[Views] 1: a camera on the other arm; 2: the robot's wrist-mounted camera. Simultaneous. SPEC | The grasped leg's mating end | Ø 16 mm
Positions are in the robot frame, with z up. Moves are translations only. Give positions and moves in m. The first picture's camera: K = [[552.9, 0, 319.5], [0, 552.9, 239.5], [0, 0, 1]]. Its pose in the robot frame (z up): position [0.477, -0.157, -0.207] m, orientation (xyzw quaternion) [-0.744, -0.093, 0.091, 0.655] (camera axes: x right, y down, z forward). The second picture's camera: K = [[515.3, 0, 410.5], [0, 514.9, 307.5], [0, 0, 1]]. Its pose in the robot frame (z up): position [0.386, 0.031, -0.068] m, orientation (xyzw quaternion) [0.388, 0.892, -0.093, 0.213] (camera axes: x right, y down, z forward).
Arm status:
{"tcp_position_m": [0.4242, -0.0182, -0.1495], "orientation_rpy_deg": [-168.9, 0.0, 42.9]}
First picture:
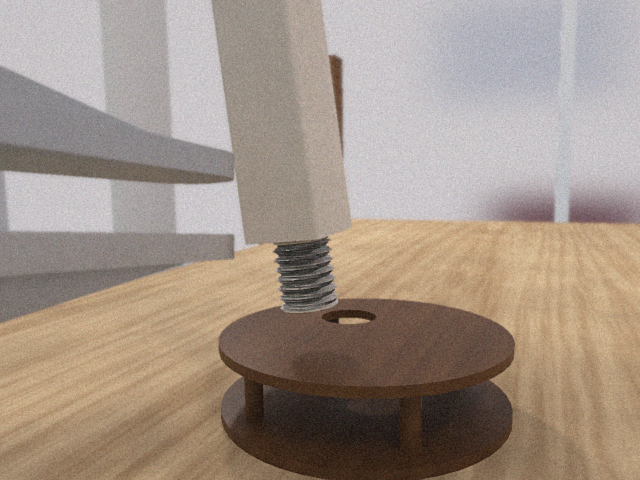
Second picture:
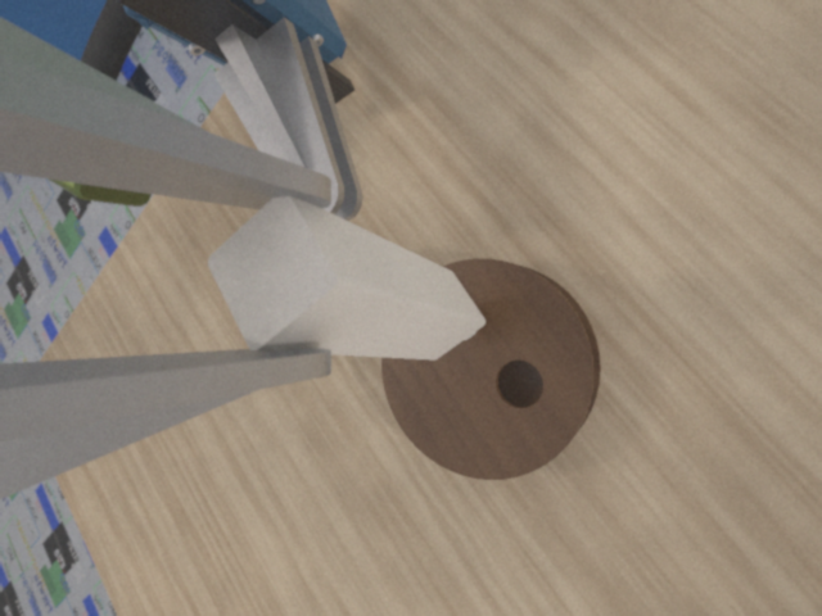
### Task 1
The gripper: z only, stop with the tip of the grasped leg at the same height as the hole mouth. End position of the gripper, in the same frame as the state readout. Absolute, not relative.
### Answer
[0.4242, -0.0182, -0.1599]
